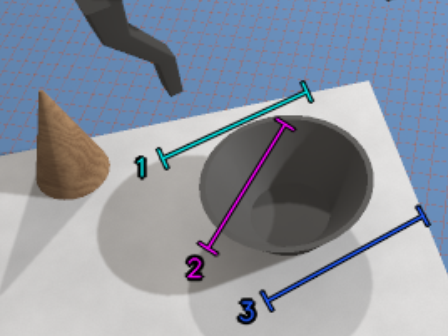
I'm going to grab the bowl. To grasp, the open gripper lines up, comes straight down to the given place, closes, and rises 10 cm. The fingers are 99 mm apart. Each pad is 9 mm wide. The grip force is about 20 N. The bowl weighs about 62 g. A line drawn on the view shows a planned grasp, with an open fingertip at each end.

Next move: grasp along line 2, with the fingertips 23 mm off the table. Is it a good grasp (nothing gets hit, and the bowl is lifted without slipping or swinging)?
Yes.
